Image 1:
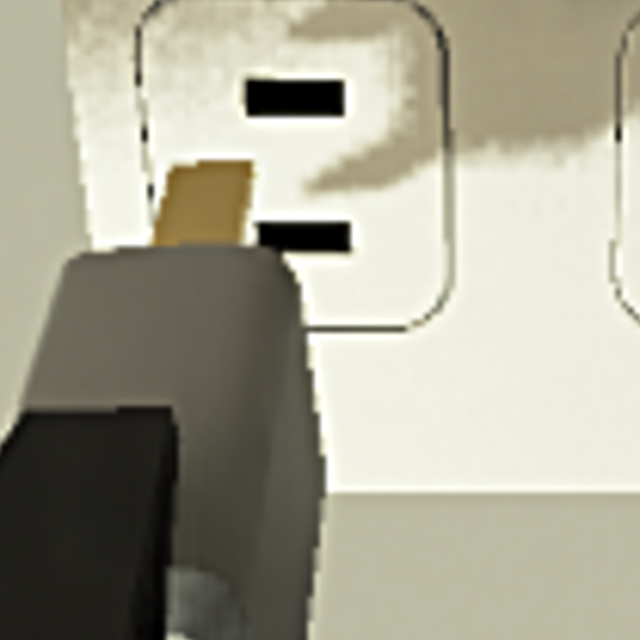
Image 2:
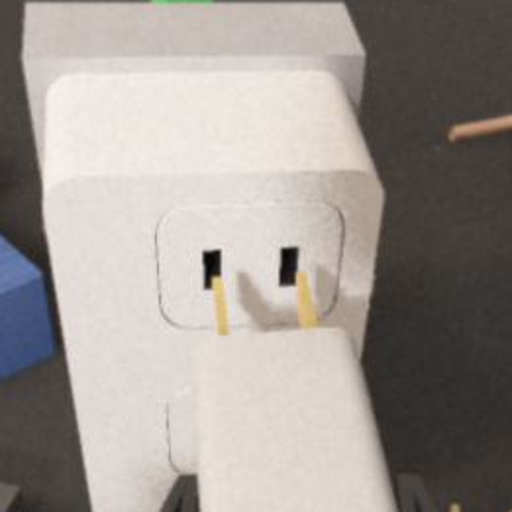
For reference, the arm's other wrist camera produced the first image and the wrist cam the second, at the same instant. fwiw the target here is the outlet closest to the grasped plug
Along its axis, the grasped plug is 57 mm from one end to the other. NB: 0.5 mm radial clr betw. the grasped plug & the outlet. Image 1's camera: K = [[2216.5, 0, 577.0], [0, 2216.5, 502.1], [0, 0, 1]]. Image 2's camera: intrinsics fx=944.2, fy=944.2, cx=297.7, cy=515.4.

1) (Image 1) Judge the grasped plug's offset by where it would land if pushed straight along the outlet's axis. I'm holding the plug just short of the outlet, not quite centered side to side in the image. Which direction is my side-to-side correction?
Rightward.
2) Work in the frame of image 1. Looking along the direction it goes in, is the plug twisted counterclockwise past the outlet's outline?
Yes.
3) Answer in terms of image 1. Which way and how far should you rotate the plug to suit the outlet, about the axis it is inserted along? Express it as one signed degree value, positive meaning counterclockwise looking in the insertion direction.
-3°
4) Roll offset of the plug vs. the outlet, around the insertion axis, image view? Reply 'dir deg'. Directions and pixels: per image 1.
ccw 3
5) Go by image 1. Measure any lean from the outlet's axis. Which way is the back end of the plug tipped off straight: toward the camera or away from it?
The back end is tipped away from the camera.
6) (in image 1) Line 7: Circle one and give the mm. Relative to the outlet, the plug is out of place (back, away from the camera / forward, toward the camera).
Back, away from the camera, 1.3 mm
